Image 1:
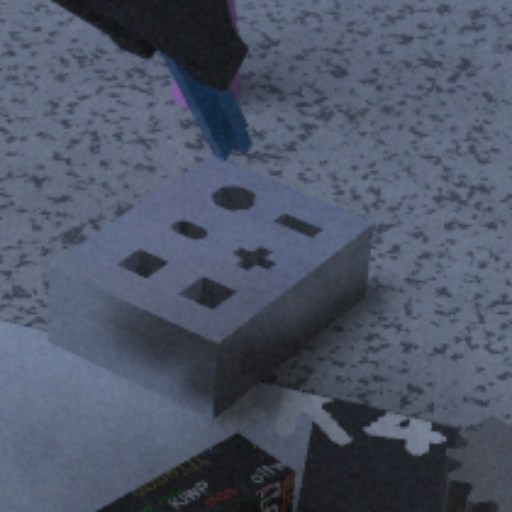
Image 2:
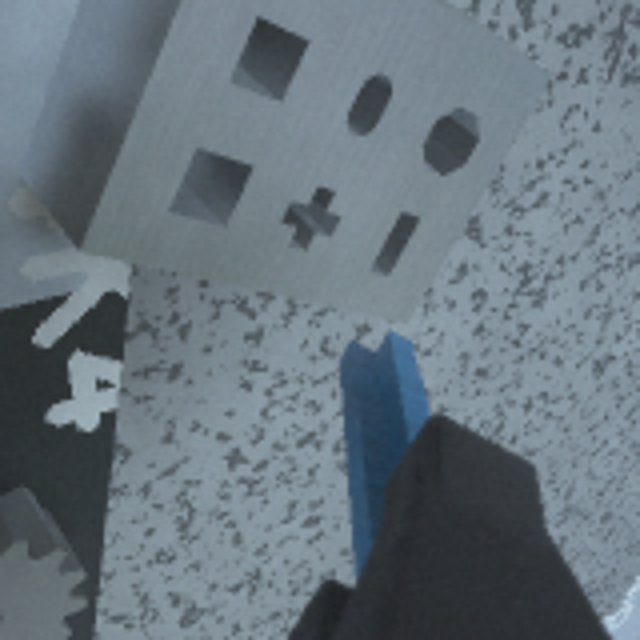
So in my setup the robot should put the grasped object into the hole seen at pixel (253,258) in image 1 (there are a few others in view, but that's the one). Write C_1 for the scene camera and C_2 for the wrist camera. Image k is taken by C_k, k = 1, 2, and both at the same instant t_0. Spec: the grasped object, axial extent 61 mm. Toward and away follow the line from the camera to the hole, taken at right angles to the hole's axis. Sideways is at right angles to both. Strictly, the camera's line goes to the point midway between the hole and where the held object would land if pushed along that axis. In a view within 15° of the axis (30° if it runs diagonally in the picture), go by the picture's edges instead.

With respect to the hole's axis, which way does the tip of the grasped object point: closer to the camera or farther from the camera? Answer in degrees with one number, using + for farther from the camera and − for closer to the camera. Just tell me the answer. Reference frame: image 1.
+29.8
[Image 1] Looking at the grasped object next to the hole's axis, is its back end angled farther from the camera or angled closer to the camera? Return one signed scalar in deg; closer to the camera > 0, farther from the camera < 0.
+29.8
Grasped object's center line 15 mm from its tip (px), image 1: x=215, y=108
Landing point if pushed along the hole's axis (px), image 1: x=220, y=289
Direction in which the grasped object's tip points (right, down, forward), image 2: [-0.11, -0.56, 0.82]
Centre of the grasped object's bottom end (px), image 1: x=231, y=140
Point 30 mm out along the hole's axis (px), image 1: x=262, y=154
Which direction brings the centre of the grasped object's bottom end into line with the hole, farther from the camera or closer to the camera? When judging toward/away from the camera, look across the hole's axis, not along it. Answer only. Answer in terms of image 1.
Farther
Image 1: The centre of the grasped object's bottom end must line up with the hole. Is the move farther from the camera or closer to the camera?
Farther
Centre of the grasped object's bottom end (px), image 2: x=380, y=367
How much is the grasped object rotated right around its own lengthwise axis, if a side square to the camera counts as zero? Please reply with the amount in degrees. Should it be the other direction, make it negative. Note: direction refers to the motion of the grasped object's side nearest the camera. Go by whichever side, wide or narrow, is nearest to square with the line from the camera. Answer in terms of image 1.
+34.7
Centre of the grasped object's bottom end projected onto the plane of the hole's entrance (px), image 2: x=226, y=203
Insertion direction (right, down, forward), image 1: [-0.05, 0.80, 0.60]
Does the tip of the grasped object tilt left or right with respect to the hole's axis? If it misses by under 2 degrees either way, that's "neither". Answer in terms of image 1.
Right
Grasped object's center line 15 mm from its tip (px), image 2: x=389, y=424
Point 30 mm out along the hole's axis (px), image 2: x=417, y=324
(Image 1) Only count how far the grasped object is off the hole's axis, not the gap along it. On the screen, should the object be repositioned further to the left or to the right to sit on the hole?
It should be repositioned further to the right.
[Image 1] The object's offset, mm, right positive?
-8 mm
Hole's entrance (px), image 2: x=311, y=219
